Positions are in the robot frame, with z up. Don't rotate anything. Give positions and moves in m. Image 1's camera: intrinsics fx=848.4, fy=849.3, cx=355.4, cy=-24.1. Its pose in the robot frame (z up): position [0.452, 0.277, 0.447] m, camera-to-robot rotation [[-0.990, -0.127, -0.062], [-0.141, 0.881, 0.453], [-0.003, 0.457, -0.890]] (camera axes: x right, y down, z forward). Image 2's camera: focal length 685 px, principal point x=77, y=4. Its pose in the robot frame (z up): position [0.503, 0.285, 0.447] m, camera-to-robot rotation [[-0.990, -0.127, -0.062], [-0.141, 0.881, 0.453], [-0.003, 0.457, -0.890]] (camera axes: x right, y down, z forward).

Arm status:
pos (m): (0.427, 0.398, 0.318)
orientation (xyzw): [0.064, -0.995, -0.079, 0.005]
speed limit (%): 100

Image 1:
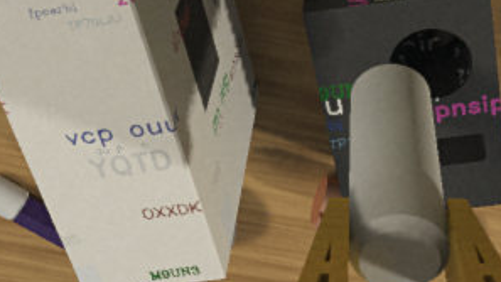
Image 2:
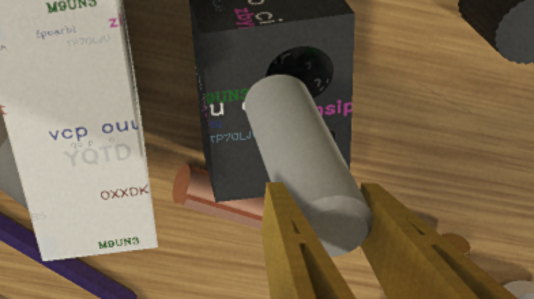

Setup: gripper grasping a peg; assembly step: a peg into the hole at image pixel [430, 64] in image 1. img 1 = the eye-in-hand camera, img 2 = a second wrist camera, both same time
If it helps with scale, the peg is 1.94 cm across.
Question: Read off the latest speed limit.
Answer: 100%
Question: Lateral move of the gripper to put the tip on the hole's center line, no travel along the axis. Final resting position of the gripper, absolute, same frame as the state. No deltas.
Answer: (0.416, 0.396, 0.318)
